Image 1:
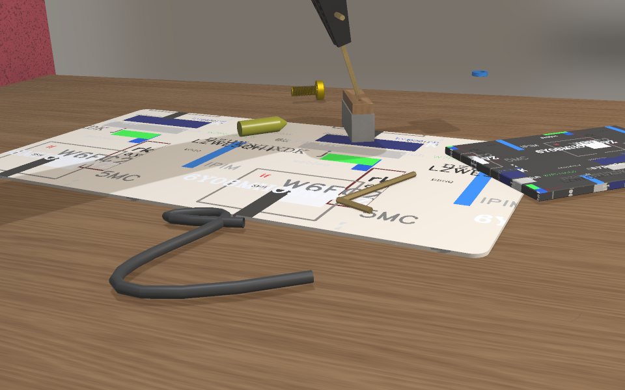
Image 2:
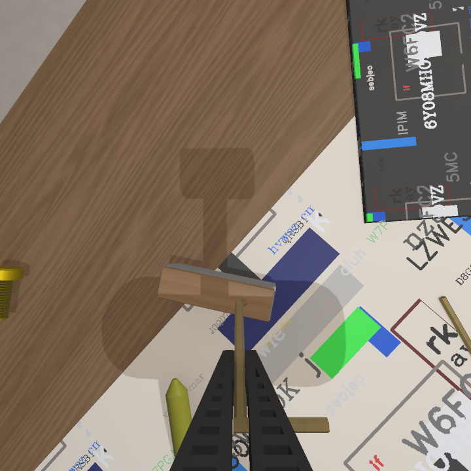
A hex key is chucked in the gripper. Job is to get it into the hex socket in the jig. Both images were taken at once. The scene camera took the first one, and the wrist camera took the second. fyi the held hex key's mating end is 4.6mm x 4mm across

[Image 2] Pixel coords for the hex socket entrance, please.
[243, 302]

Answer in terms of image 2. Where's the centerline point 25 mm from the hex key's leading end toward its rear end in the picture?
[239, 328]

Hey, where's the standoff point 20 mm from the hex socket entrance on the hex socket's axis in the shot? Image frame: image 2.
[239, 308]

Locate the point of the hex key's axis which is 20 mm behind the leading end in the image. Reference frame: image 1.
[352, 75]

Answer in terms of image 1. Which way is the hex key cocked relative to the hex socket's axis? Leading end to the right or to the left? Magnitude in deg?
16° right

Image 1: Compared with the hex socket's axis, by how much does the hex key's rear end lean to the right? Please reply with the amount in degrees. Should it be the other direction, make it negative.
-16

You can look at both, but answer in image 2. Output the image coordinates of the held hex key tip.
[238, 303]

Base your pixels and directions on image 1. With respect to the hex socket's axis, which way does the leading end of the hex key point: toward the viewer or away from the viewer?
Away

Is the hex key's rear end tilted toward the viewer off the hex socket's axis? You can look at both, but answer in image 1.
Yes

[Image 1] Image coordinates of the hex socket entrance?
[358, 100]

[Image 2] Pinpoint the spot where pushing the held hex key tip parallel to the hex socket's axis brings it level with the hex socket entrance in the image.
[239, 302]

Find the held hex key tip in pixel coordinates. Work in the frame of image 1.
[358, 94]

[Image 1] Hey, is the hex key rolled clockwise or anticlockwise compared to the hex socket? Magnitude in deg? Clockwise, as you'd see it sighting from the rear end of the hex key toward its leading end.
Can't tell exactly from this view: probably between 3° anticlockwise and 33° anticlockwise. I'd look again from closer, or from another side.

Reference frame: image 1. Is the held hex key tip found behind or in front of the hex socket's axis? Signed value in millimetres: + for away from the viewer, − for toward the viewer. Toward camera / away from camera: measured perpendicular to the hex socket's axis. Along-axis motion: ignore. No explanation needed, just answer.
2

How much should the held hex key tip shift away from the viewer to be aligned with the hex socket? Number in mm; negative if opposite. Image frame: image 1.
-2

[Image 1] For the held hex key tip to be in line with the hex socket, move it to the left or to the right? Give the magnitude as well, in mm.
0 mm

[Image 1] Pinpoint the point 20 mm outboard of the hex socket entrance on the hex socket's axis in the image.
[358, 78]

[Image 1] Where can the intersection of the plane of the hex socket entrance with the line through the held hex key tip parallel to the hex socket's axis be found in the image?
[358, 99]

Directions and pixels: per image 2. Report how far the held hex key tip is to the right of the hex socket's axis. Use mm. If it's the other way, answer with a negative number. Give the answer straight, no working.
-2
